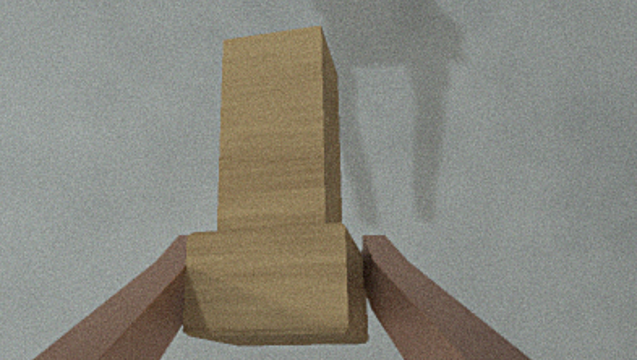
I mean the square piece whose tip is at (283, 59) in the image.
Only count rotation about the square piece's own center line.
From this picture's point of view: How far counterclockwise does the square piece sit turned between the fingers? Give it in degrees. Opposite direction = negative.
14
